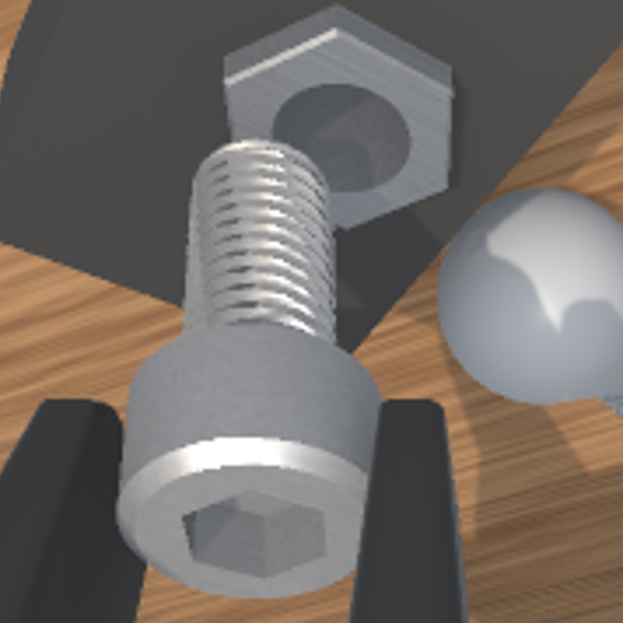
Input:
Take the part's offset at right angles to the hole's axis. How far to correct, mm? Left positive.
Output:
-6.7 mm
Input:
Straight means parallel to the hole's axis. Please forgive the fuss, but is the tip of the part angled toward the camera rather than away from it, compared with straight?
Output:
No
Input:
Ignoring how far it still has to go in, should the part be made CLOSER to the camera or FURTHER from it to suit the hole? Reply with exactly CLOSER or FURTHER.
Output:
CLOSER
